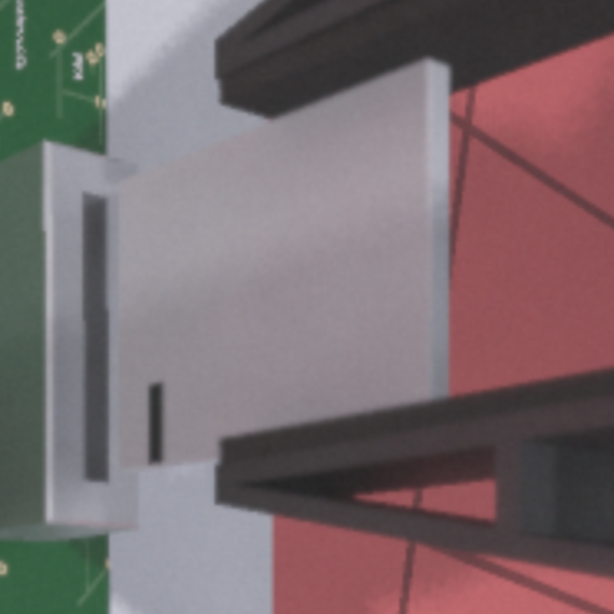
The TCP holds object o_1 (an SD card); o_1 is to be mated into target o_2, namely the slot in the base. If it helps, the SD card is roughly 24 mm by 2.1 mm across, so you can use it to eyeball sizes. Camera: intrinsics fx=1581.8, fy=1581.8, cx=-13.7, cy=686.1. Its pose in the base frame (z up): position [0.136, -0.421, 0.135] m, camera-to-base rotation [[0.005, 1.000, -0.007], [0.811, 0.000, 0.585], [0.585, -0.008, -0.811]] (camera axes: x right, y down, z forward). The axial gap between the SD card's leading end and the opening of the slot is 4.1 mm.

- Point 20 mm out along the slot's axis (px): (265, 288)
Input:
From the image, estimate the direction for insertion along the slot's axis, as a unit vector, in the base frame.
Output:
[0.00, 0.00, -1.00]
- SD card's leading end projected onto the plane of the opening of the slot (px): (95, 337)
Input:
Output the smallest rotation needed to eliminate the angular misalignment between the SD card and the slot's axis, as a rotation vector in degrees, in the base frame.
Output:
[0, 0, 0]
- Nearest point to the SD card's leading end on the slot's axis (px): (127, 328)
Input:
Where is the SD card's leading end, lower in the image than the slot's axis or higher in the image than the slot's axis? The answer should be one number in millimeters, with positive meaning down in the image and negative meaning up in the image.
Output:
0
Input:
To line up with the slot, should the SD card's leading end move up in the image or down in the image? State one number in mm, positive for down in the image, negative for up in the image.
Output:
0
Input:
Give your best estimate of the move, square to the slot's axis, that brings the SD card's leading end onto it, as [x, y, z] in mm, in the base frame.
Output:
[0.1, 0.0, 0.0]
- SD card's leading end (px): (127, 327)
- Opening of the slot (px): (95, 338)
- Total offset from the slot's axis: 0 mm
